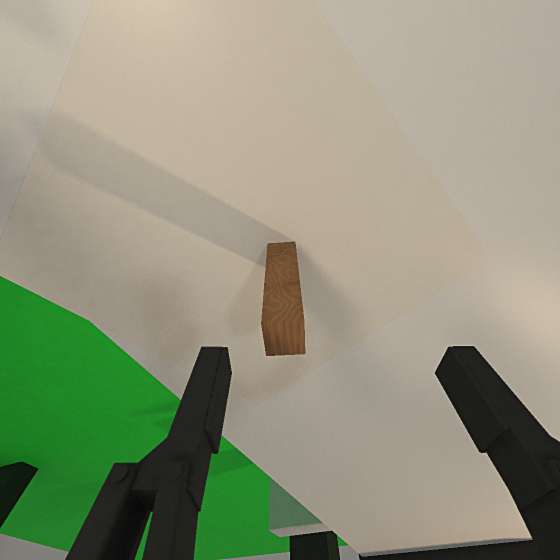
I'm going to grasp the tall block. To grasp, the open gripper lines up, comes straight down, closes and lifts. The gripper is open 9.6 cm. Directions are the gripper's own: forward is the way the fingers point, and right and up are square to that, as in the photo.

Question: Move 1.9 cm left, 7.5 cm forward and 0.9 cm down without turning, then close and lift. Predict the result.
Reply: It's held firmly, and lifts cleanly.

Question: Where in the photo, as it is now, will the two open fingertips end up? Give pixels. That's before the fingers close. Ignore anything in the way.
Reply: [220, 282] and [355, 282]

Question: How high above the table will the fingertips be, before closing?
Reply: 6.0 cm
